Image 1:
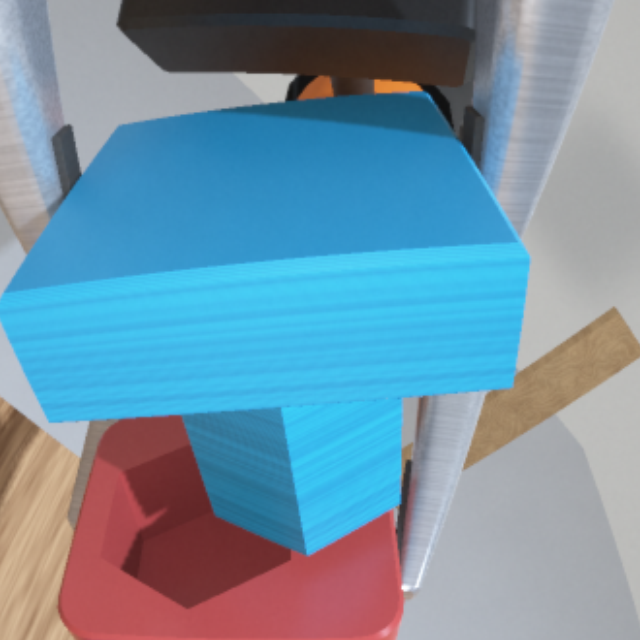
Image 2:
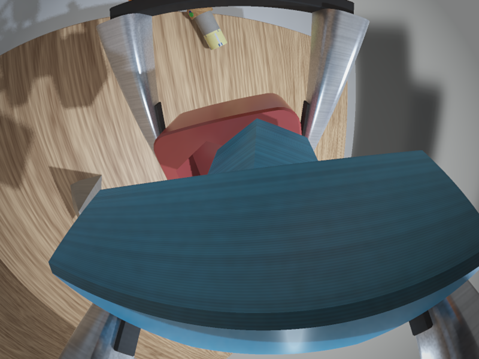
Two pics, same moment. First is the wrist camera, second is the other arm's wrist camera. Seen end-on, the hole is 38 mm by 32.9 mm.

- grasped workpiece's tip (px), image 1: [306, 469]
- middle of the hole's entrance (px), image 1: [198, 514]
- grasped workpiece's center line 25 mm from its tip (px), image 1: [290, 362]
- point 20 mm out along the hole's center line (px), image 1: [180, 438]
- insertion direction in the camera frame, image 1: [0.03, 0.76, 0.65]
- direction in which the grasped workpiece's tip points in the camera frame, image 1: [0.11, 0.75, 0.65]
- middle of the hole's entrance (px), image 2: [220, 182]
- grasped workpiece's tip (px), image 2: [265, 165]
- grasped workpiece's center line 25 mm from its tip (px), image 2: [266, 217]
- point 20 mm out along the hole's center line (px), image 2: [214, 218]
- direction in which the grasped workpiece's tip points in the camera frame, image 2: [0.10, -0.60, 0.80]
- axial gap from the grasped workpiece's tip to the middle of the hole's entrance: 4.1 mm
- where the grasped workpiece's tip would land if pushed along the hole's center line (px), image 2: [264, 159]
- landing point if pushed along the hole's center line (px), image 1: [306, 484]
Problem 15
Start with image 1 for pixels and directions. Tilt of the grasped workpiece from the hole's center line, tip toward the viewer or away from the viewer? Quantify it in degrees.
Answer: 0.7° toward
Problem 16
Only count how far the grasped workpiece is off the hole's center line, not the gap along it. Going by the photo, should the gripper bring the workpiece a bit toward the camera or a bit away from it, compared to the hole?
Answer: A bit toward the camera, 4.0 mm.
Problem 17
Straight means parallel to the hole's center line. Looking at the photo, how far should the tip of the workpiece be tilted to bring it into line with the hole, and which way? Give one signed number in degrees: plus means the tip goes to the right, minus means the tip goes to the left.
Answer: -4.8°
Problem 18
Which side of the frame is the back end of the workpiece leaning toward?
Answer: Left
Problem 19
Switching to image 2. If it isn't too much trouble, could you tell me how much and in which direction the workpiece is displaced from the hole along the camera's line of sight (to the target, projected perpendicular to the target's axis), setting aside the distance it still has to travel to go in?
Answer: 10.9 mm toward the camera
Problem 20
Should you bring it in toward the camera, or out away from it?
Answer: Out away from it
